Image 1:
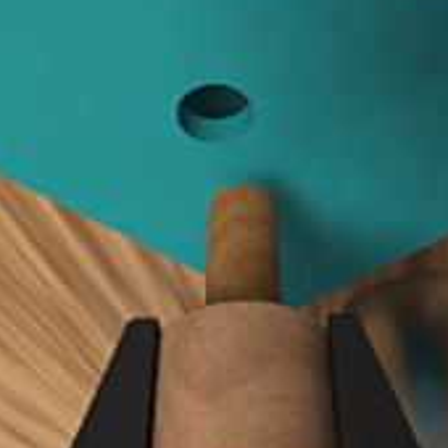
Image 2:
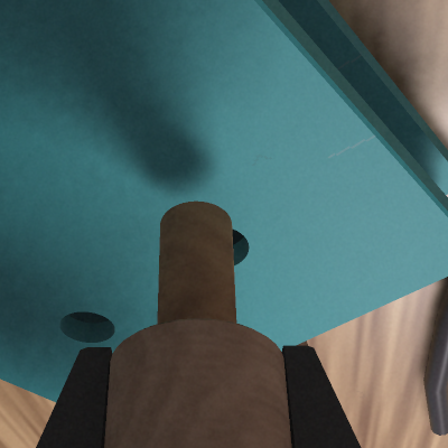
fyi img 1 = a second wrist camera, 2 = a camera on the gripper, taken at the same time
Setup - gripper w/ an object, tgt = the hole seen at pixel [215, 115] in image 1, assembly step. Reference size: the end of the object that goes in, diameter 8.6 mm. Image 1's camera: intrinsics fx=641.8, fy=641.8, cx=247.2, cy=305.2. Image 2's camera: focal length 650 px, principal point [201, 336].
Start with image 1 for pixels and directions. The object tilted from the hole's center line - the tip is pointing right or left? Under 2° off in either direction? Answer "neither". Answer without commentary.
neither
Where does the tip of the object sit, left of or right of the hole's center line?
Right
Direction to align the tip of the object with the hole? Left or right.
Left
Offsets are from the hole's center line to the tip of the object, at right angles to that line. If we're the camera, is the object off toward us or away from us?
away from us
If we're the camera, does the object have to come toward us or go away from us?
toward us
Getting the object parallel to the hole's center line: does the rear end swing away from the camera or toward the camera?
Away
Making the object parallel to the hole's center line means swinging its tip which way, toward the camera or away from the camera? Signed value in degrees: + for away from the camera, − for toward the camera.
-2
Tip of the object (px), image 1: [242, 208]
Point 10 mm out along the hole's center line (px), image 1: [216, 182]
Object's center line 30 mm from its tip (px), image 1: [244, 440]
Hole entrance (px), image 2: [216, 248]
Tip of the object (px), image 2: [196, 226]
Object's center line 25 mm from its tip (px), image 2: [197, 416]
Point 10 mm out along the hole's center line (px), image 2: [216, 307]
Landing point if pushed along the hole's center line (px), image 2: [196, 193]
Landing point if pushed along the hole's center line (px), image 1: [241, 175]
